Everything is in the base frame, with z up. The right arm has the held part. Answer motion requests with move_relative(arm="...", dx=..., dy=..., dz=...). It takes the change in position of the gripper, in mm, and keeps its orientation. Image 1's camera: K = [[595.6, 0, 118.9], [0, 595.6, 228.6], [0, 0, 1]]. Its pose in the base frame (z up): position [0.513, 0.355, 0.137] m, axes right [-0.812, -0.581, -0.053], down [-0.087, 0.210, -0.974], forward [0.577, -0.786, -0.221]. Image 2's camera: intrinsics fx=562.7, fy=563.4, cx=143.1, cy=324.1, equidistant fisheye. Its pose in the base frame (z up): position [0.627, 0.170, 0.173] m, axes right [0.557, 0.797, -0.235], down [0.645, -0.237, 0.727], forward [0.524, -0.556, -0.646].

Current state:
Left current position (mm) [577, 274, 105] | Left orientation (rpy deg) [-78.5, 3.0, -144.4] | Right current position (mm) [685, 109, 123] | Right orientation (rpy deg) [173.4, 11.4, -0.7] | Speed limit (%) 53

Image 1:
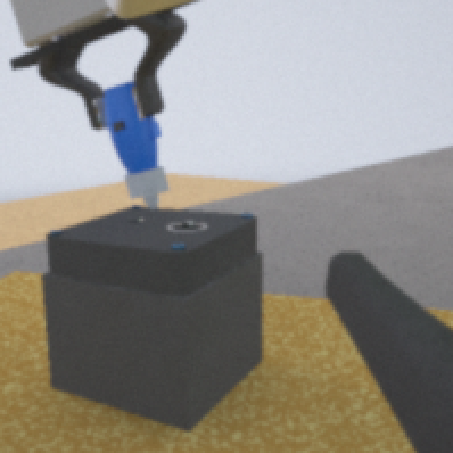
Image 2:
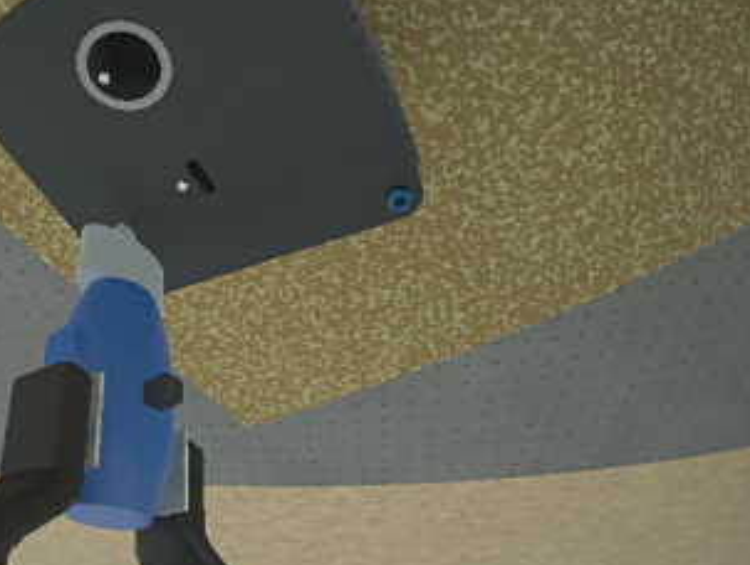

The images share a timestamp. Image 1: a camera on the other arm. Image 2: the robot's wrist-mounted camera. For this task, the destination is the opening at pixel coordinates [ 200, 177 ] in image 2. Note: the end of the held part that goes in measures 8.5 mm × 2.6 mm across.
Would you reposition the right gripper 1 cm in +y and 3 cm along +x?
move_relative(arm="right", dx=30, dy=10, dz=0)
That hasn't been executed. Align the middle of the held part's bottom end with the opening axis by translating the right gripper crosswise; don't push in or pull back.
move_relative(arm="right", dx=-3, dy=21, dz=0)
